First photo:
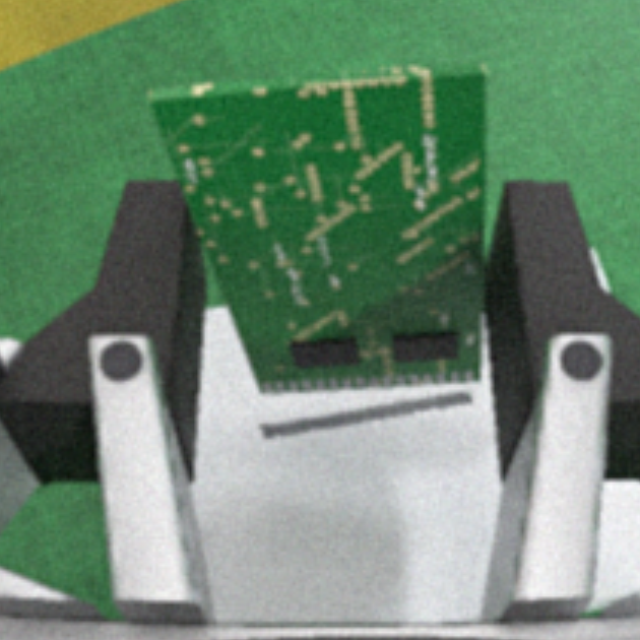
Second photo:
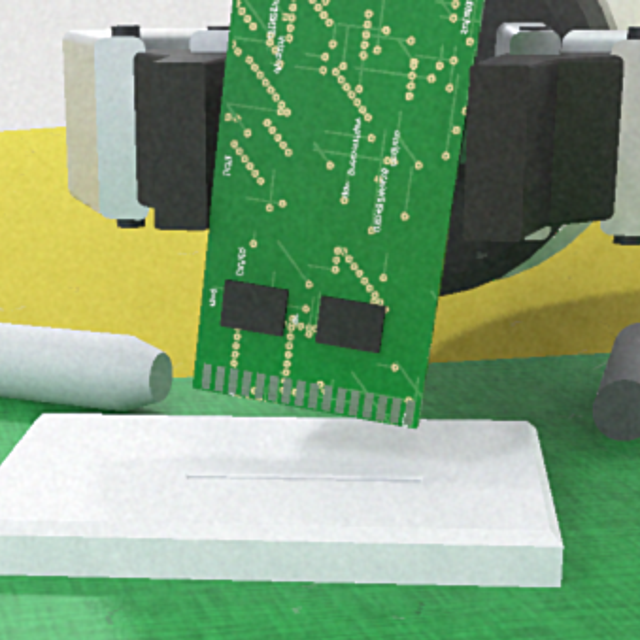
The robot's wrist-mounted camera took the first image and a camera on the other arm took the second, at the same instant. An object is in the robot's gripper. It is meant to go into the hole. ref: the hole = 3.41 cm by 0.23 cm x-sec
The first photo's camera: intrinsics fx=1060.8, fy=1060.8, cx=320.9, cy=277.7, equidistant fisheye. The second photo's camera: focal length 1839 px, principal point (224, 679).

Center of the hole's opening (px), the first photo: (367, 414)
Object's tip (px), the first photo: (370, 384)
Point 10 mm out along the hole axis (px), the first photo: (370, 385)
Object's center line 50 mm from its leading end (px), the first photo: (334, 183)
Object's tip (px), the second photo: (304, 407)
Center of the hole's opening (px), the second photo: (303, 477)
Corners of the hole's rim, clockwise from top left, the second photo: (188, 473), (421, 477), (421, 481), (186, 477)
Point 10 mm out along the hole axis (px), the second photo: (304, 410)
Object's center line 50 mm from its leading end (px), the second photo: (351, 42)
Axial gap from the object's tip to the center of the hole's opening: 10 mm
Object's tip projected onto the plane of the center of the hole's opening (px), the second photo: (303, 477)
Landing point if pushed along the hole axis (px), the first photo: (367, 414)
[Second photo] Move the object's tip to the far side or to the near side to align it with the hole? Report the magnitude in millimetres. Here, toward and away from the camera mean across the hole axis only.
0 mm
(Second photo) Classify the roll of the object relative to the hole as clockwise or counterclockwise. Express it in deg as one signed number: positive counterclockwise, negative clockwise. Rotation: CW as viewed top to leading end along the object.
-11
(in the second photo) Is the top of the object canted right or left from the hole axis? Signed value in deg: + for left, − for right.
-7
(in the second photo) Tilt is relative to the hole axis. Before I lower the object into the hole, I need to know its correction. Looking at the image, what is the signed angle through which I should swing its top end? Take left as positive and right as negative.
7°
